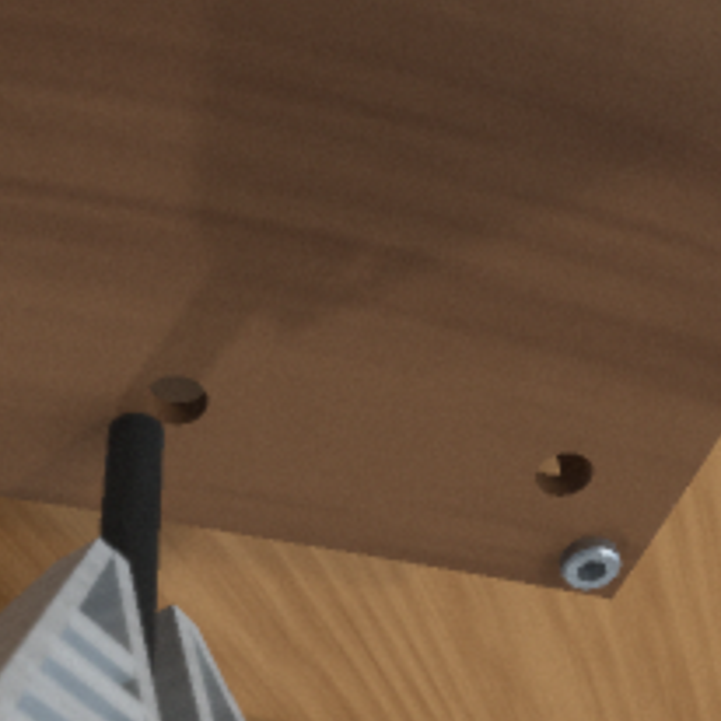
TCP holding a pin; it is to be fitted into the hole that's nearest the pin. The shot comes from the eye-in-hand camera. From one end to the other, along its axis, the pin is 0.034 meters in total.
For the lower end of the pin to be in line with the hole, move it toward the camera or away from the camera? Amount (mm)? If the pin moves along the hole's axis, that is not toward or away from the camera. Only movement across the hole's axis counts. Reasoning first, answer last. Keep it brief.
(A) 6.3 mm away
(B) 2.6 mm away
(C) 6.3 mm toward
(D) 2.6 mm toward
Leading end at (136, 432), hole at (176, 400)
Gap along the axis ≈ 1.4 mm
Pushed straight in, it lands at (137, 421)
Its miss has a component of 23.8 px away from the camera
Scale that way ≈ 9.01 px/mm
Offset = 23.8 / 9.01 = 2.6 mm
Answer: D
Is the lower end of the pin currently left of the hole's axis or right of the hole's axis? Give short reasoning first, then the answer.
Leading end at (136, 432), hole at (176, 400)
Gap along the axis ≈ 1.4 mm
Pushed straight in, it lands at (137, 421)
Its miss has a component of 37.0 px left
Scale that way ≈ 11.99 px/mm
Offset = 37.0 / 11.99 = 3.1 mm
Answer: left
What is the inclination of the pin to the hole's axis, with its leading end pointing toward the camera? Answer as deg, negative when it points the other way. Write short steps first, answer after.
If it were straight, the pin would be seen about 42° from end-on
It's seen about 47° from end-on
Its rear end leans 47 - 42 = 5° away from the camera, so its leading end points toward the camera
Answer: 5
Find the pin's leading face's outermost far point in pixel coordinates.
(134, 450)
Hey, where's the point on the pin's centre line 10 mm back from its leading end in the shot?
(130, 525)
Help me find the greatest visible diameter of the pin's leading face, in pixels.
56 px
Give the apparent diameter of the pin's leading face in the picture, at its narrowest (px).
38 px
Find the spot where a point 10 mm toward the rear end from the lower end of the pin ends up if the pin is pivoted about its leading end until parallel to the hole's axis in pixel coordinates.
(127, 517)
